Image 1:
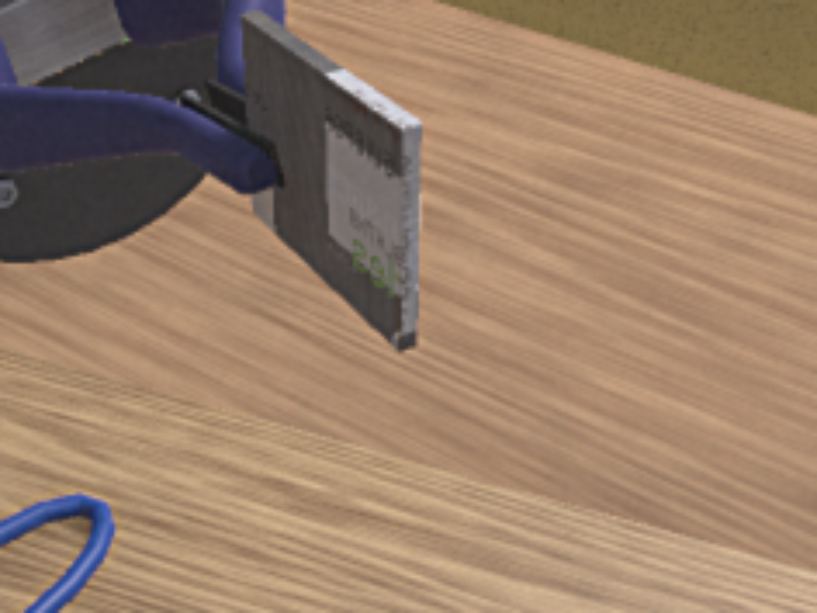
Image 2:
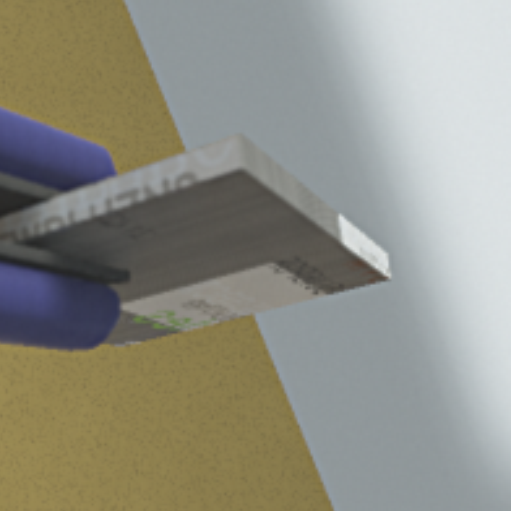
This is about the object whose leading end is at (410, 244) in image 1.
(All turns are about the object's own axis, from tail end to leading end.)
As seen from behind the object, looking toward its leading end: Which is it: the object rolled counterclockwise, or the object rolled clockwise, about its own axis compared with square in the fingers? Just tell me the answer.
Counterclockwise
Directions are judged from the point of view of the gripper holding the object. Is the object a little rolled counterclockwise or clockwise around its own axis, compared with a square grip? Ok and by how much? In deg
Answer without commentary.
Counterclockwise, 10°
